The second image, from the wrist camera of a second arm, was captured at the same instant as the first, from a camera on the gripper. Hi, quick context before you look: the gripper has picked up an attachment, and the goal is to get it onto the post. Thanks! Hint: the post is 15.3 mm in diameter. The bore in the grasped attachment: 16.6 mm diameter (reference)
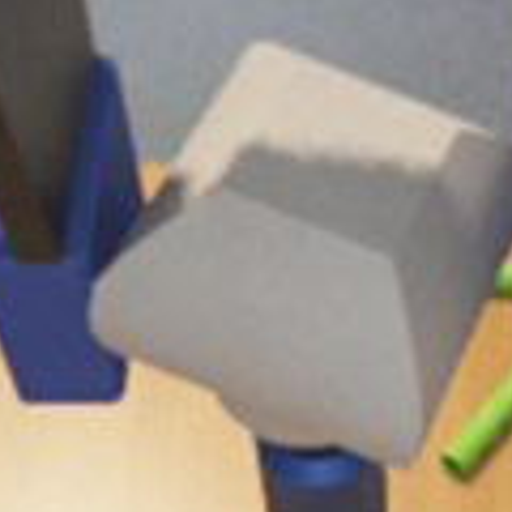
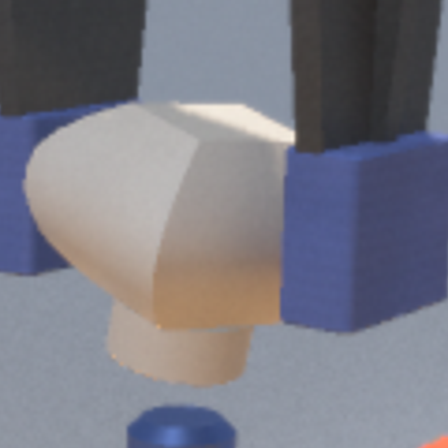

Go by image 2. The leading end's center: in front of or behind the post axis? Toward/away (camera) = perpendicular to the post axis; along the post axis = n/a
Behind
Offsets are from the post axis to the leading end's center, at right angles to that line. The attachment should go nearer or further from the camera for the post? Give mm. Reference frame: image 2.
Nearer, 1.6 mm.
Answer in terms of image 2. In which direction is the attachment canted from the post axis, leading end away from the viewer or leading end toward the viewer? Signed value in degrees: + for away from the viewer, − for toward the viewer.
6
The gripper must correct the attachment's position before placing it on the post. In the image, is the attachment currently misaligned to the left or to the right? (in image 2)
To the left
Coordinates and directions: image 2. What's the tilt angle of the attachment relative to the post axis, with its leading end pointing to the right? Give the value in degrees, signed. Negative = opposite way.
-9
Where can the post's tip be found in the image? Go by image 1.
[317, 419]
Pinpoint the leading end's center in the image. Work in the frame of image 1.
[297, 373]
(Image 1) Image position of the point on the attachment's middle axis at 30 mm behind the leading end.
[337, 187]
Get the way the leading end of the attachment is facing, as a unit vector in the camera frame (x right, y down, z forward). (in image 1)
[-0.19, 0.54, 0.82]
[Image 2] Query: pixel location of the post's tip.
[181, 416]
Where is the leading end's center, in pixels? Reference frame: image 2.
[175, 357]
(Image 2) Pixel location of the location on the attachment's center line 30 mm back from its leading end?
[215, 151]
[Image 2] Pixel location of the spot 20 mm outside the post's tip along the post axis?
[184, 275]
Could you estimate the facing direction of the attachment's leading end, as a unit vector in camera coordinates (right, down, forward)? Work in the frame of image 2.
[-0.19, 0.92, 0.33]
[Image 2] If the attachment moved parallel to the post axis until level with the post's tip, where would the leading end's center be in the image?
[173, 412]
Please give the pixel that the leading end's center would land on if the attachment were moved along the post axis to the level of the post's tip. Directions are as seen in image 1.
[301, 414]
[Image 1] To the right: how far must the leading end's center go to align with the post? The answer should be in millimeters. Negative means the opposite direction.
1.7
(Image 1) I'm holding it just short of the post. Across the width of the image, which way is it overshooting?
To the left.
